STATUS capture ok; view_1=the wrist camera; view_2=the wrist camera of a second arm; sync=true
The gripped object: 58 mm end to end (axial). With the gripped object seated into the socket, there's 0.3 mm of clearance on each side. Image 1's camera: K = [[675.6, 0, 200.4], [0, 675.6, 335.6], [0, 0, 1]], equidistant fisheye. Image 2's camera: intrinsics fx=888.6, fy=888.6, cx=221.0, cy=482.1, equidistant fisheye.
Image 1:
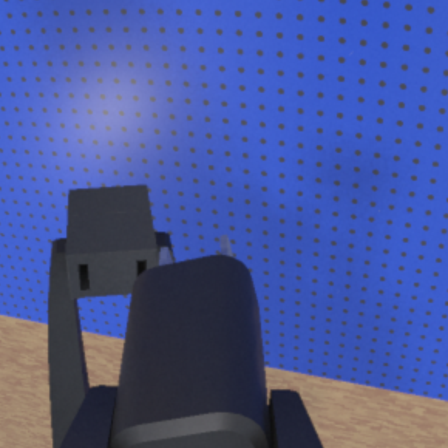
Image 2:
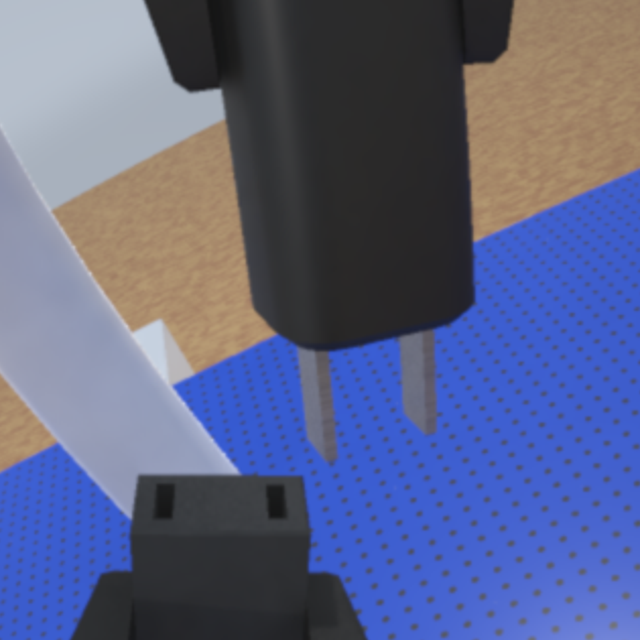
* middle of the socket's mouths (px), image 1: (112, 275)
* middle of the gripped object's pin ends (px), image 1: (197, 252)
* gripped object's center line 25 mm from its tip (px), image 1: (195, 327)
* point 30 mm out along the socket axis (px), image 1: (119, 369)
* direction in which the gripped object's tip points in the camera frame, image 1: [0.01, -0.64, 0.77]
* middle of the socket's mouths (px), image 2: (220, 501)
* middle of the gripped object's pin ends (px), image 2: (372, 437)
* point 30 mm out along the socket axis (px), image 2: (222, 245)
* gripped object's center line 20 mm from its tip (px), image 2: (360, 278)
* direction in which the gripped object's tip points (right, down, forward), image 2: [0.14, 0.84, 0.53]
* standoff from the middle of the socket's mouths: 4.2 mm
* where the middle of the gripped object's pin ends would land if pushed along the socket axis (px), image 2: (368, 467)
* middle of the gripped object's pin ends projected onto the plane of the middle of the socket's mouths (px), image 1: (194, 242)

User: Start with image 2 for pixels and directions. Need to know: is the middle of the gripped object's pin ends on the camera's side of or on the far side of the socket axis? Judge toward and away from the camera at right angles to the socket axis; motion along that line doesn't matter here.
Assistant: far side

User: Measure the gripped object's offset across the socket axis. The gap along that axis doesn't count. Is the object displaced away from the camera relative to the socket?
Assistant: Yes

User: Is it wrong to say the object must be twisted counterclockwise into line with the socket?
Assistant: Yes

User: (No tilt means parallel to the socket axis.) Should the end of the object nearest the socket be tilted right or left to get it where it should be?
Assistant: left

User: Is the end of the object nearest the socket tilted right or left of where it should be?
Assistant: right

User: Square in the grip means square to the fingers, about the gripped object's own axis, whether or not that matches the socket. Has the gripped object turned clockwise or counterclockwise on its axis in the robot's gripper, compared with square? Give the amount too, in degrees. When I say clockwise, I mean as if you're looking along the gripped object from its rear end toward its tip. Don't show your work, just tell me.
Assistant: 15° counterclockwise

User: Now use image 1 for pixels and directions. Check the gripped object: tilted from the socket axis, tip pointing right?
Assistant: yes

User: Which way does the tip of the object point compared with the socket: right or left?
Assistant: Right
